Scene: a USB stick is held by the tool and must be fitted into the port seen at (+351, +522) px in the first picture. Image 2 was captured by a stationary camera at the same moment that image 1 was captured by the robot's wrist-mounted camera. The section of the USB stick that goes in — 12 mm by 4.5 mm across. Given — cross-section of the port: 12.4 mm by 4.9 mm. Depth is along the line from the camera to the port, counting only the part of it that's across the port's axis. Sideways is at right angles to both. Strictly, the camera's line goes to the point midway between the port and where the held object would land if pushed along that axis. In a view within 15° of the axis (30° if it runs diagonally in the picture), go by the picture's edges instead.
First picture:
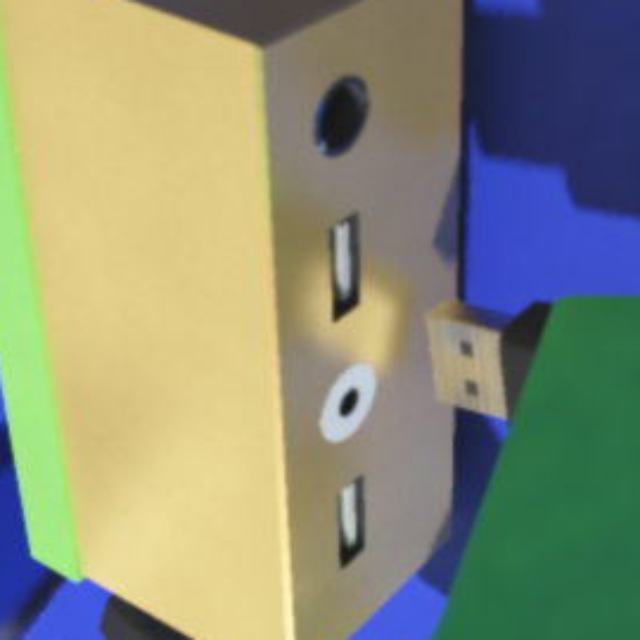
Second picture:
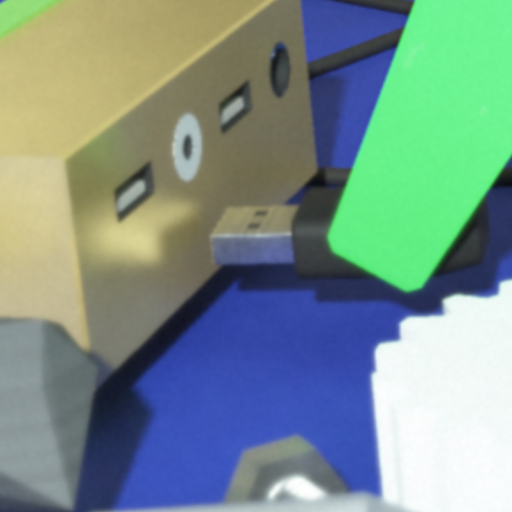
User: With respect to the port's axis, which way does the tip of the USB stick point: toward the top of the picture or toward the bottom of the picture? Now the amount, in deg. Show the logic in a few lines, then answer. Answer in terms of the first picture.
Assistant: Tip at [441, 349]
10 mm back along its center line: [510, 367]
If it were straight, that would be at [511, 379]
The difference has a component of 10.0 px toward the top of the picture
At about 8.6 px/mm, that's 10.0 / 8.6 = 1.2 mm
Its back end leans asin(1.2 / 10) = 7° that way, so its tip points toward the bottom of the picture
Final answer: 7° down
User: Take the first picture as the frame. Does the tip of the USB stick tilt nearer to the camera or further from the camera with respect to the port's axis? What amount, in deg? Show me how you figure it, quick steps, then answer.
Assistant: Tip at [441, 349]
10 mm back along its center line: [510, 367]
If it were straight, that would be at [511, 379]
The difference has a component of 4.8 px nearer to the camera
At about 3.66 px/mm, that's 4.8 / 3.66 = 1.3 mm
Its back end leans asin(1.3 / 10) = 7° that way, so its tip points further from the camera
Final answer: 7° further
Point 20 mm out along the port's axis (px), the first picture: [488, 592]
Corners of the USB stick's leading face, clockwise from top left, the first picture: [424, 314], [447, 297], [458, 382], [436, 401]
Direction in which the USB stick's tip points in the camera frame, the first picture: [-0.86, -0.16, 0.49]
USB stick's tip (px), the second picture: [220, 235]
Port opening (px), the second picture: [134, 191]
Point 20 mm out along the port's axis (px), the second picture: [273, 197]
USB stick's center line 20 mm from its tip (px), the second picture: [358, 232]
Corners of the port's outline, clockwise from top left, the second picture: [113, 190], [151, 159], [155, 192], [118, 224]
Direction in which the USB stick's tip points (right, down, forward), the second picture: [-0.95, 0.04, 0.30]
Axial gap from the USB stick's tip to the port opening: 3.1 mm
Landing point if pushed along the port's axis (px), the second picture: [199, 234]
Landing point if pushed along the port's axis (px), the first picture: [420, 340]
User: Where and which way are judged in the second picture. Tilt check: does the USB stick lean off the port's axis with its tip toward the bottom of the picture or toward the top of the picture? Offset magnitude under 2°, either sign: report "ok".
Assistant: Down
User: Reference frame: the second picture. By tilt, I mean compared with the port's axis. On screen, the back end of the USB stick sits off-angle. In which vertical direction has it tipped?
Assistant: Up
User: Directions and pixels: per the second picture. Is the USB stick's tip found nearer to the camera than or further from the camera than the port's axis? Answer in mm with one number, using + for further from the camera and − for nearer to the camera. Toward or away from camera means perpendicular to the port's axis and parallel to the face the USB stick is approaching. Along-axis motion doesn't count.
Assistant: 22.8
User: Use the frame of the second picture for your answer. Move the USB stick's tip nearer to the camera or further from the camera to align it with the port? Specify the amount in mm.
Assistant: 22.8 mm nearer
